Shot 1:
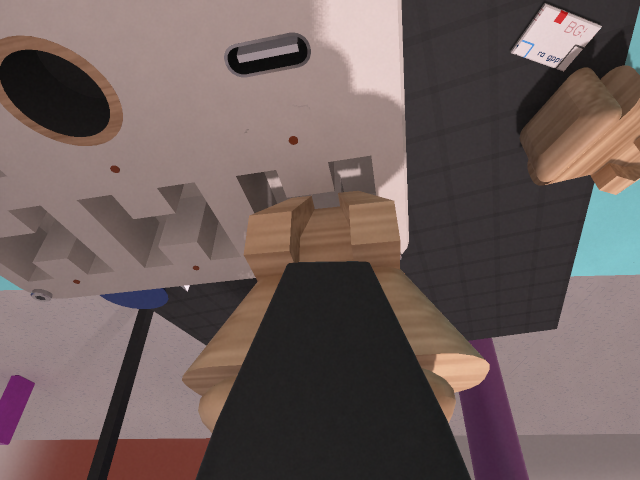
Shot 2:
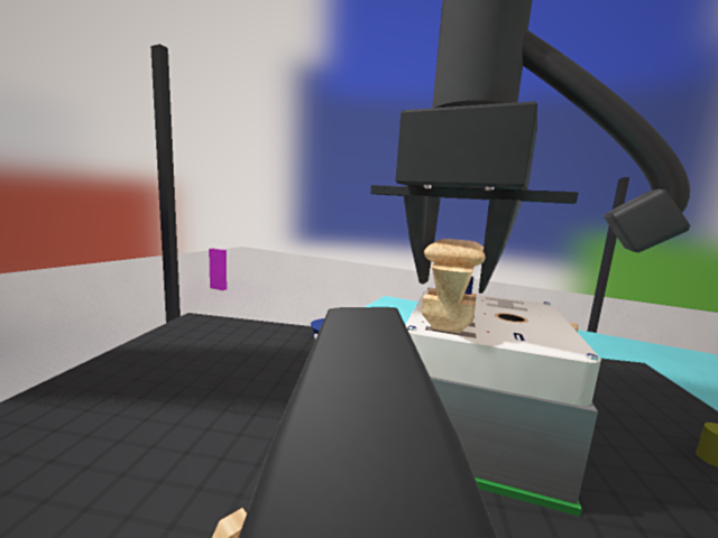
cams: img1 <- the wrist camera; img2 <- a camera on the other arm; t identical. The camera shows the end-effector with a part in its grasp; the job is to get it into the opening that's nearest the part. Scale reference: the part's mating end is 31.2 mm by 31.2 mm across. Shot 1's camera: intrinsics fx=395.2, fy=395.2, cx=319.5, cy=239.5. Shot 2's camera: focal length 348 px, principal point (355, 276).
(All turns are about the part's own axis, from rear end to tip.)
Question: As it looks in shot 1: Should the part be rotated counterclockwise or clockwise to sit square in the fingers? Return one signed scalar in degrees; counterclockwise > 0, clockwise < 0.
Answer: -7
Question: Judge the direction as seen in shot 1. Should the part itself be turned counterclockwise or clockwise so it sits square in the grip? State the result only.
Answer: Clockwise
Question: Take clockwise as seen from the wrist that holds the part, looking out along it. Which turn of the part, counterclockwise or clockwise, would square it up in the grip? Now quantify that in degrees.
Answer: Clockwise, 7°
